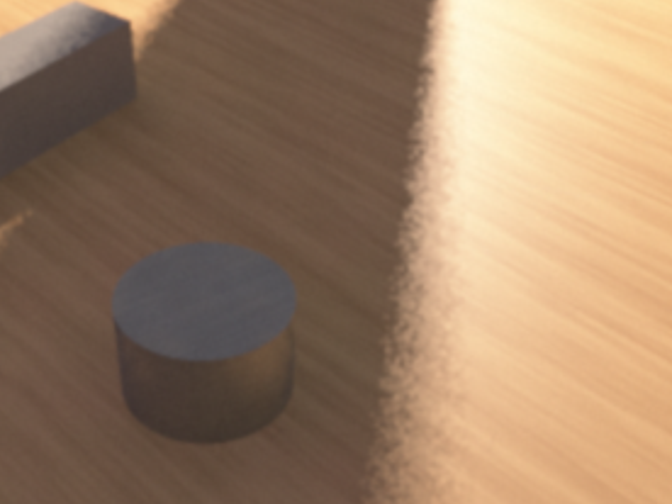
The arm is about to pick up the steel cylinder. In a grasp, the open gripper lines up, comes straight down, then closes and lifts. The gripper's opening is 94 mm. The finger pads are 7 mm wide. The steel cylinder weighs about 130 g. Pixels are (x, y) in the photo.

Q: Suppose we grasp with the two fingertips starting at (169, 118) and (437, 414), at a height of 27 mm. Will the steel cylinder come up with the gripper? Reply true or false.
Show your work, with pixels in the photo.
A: Way in: clear.
Between the pads: nothing. They close 7 mm short of it.
Answer: false
